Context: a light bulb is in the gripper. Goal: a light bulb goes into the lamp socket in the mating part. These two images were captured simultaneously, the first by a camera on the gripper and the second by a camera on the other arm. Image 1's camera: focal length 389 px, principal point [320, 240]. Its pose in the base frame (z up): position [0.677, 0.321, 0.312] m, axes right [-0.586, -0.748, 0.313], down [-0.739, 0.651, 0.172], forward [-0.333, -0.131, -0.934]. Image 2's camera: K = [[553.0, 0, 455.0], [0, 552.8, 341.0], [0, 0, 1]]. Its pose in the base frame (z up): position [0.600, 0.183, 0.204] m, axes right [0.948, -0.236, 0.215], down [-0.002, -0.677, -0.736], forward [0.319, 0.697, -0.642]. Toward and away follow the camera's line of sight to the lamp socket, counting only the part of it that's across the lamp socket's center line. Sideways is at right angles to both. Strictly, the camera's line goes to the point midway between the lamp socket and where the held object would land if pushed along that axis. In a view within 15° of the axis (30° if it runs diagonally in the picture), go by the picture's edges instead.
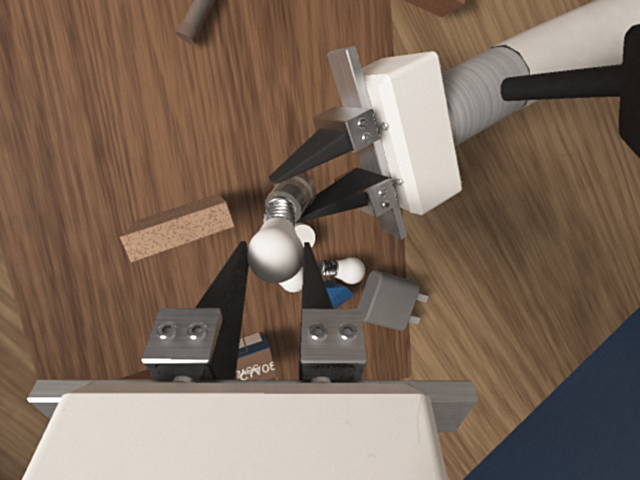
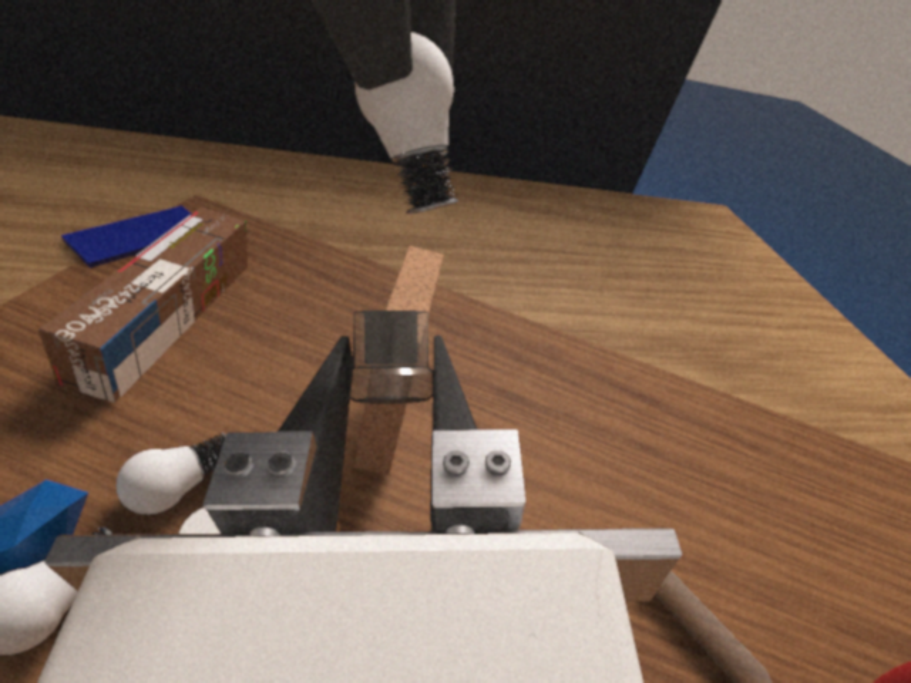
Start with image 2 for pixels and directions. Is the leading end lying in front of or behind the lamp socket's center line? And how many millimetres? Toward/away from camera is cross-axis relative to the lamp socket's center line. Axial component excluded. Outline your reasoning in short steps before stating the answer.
Image 2: leading end at [432, 209], lamp socket at [391, 312]
Image 1: leading end at [280, 209], lamp socket at [283, 208]
Let g be the gap along the axis, d the offset away from image 2's camera, and s the offset to the right in image 2
s ≈ 10.9 mm
In image 2 it looks 25.6 mm out along the axis: 1.0 g - 0.06 d = 25.6
In image 1 it looks 0.9 mm out along the axis: 0.62 g + 0.65 d - 0.44 s = 0.9
Solving: g = 24.7 mm, d = -14.8 mm
Final answer: in front, 14.8 mm

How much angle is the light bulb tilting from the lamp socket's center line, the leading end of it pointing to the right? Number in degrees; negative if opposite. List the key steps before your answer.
Leading end at [432, 209]
30 mm back along its center line: [403, 82]
If it were straight, that would be at [432, 89]
The difference has a component of 29.1 px to the left
At about 4.13 px/mm, that's 29.1 / 4.13 = 7.0 mm
Its rear end leans asin(7.0 / 30) = 13° that way, so its leading end points to the right
Final answer: 13

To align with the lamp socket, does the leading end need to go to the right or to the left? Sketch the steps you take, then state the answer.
Leading end at [432, 209], lamp socket at [391, 312]
Gap along the axis ≈ 24.7 mm
Pushed straight in, it lands at [432, 308]
Its miss has a component of 41.9 px to the right
Scale that way ≈ 3.85 px/mm
Offset = 41.9 / 3.85 = 10.9 mm
Final answer: left

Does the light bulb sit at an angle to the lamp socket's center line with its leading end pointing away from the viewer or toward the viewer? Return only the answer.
away
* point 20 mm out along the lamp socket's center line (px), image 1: [268, 228]
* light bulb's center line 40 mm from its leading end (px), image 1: [273, 275]
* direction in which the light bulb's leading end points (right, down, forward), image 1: [-0.01, -0.69, 0.72]
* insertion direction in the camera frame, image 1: [0.28, -0.57, 0.77]
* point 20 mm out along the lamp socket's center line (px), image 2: [390, 239]
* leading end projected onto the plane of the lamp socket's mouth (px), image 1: [298, 184]
